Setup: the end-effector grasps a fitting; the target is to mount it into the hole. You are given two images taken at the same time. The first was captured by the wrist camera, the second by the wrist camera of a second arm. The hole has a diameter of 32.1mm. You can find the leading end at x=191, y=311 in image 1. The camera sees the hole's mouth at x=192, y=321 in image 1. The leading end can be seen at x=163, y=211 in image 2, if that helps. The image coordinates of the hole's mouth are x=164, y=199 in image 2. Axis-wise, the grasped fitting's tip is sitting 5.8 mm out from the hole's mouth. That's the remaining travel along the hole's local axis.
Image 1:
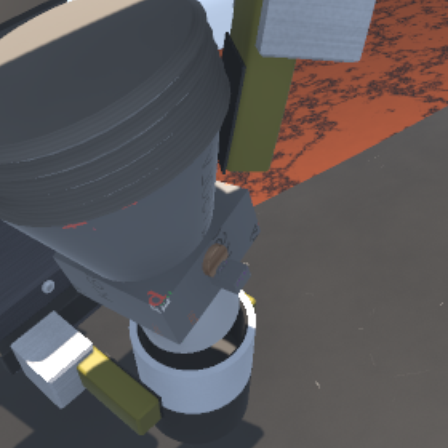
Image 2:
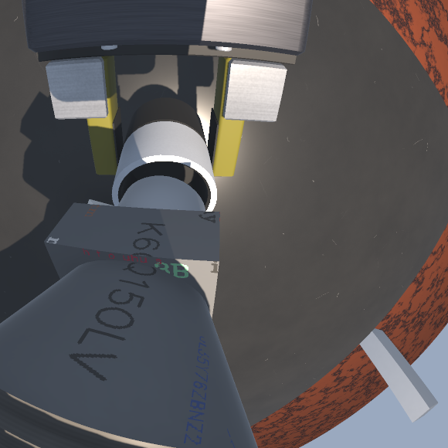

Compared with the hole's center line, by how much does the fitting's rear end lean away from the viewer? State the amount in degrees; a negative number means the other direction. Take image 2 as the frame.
-9
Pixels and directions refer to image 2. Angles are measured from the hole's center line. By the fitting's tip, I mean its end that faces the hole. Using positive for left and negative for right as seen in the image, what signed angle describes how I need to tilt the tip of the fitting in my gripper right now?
9°
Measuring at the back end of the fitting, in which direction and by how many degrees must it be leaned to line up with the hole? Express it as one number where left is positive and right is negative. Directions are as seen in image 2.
-9°
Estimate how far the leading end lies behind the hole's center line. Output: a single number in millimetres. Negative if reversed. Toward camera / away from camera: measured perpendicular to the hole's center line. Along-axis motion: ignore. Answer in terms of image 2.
0.2
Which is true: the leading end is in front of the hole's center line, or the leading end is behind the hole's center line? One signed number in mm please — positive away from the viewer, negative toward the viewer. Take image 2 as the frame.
0.2
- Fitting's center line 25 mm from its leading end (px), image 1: x=166, y=260
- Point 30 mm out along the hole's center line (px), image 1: x=186, y=257
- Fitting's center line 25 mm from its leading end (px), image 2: x=147, y=263
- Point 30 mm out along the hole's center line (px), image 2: x=163, y=269
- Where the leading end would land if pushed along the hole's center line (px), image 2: x=163, y=199
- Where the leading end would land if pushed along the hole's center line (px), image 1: x=192, y=322
